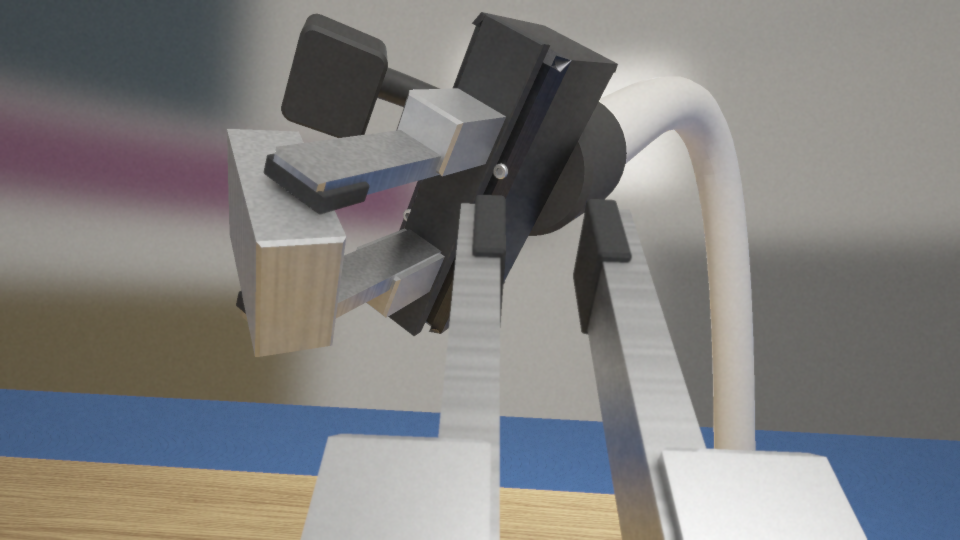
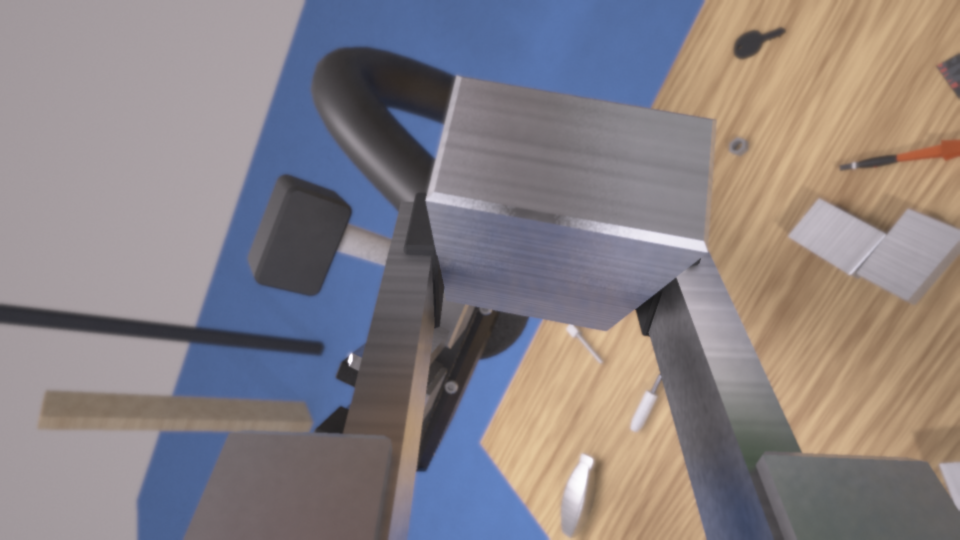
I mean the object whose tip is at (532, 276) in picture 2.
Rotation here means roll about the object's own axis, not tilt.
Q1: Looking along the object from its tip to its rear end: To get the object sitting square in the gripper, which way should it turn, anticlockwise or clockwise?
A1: clockwise
